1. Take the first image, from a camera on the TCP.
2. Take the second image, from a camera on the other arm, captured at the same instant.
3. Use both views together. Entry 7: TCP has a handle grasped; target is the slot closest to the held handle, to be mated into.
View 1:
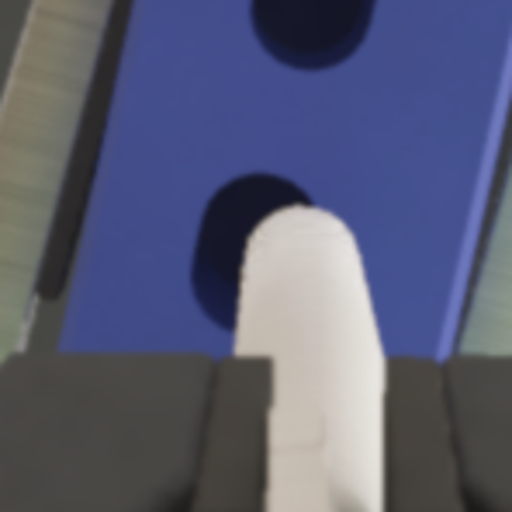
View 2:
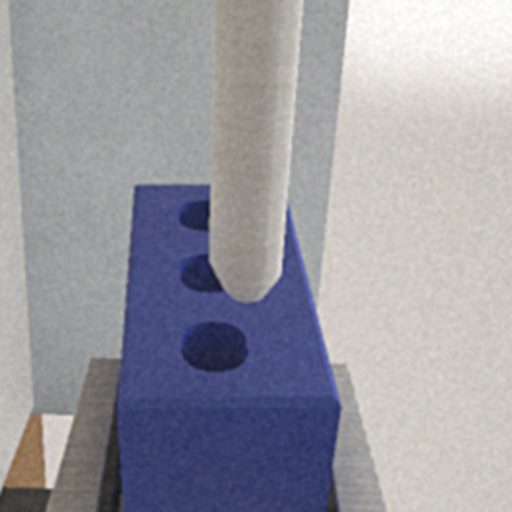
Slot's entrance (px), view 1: (255, 254)
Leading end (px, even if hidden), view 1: (304, 280)
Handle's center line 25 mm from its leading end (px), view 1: (307, 320)
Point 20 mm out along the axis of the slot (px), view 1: (253, 282)
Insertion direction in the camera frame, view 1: [0.01, -0.12, 0.99]
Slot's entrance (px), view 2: (214, 345)
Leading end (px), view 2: (243, 288)
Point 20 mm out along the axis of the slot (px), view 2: (217, 229)
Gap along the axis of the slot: 10.3 mm
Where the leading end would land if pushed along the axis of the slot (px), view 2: (240, 345)
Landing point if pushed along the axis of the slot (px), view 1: (303, 266)

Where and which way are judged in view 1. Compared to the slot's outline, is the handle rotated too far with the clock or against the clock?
against

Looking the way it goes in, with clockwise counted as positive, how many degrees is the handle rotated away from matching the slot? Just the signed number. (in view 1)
-20.8

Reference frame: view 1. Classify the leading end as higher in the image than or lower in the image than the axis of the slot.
Lower

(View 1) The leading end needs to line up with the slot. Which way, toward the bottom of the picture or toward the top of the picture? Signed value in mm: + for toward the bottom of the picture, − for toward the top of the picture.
-1.0

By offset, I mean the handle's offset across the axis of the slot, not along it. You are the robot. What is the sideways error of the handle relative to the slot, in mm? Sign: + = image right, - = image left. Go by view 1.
+4.0 mm

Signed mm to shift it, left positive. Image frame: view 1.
4.0 mm

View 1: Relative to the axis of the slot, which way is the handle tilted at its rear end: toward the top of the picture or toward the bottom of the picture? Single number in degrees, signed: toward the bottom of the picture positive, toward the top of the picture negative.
0.0

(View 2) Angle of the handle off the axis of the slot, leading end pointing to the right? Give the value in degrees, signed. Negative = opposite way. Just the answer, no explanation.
0.0
